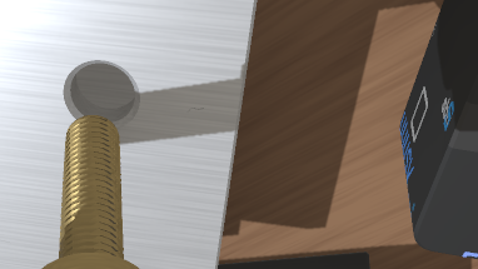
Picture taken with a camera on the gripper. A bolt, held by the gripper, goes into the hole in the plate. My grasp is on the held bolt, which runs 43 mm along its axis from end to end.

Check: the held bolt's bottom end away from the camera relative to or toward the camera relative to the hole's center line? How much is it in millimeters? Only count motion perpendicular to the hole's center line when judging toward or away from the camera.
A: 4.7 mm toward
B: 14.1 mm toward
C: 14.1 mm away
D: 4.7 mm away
D
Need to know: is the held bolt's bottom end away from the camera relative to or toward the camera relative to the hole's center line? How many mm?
away, 4.7 mm
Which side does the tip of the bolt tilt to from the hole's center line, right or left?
left
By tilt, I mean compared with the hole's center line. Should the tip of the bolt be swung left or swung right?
It should be swung right.
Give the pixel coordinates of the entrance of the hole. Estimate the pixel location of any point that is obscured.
x=101, y=96
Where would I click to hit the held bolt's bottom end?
x=92, y=137
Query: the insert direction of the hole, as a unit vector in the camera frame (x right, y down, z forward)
[0.20, -0.65, 0.74]
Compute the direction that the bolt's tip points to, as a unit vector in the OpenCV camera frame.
[0.01, -0.66, 0.75]
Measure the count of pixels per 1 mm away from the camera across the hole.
6.1
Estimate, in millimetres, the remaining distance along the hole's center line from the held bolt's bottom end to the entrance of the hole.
3.6 mm
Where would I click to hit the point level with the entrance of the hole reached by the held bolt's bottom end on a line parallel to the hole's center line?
x=97, y=124
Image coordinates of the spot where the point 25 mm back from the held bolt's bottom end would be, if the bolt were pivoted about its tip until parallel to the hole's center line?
x=53, y=242
